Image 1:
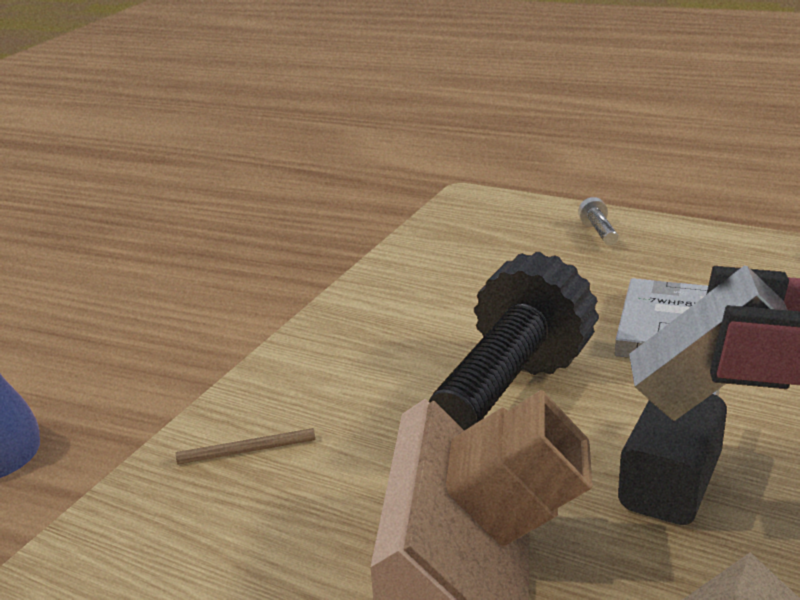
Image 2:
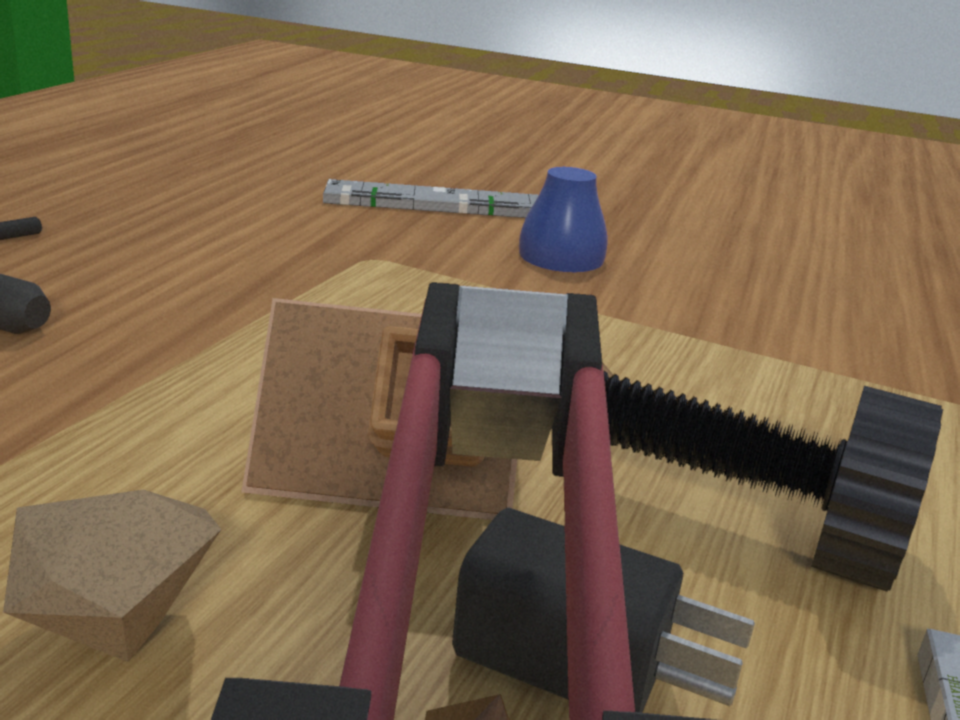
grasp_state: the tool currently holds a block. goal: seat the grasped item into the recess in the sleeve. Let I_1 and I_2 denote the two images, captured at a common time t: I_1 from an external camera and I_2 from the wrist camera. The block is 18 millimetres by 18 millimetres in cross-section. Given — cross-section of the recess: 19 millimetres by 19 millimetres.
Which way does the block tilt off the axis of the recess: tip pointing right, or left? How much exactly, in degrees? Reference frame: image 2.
Left, 1°
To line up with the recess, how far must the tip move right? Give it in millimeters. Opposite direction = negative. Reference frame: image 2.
-15.9
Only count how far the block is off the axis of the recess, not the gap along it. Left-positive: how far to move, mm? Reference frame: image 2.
15.9 mm
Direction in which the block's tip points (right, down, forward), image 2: [-0.02, 0.32, 0.95]
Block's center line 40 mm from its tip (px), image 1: [754, 310]
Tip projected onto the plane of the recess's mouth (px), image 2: [497, 433]
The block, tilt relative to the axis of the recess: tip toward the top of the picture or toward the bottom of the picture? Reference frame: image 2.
Down
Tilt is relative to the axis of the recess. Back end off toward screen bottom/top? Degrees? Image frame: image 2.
Toward screen top, 6°
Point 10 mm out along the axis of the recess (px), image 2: [427, 373]
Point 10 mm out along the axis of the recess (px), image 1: [593, 421]
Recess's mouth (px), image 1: [566, 437]
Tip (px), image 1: [650, 387]
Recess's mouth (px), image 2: [429, 382]
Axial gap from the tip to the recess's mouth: 25.1 mm
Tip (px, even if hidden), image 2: [499, 415]
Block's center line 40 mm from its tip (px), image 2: [508, 352]
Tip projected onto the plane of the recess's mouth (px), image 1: [585, 426]
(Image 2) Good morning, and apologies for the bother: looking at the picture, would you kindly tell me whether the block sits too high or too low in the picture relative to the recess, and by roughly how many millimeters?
Too low, by 12.2 mm
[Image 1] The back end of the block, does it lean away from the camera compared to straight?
No
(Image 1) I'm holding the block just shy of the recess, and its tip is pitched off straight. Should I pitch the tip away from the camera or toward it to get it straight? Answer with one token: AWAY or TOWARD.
TOWARD
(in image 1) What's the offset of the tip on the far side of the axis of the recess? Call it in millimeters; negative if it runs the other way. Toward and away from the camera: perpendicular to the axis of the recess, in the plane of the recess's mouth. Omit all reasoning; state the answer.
20.1
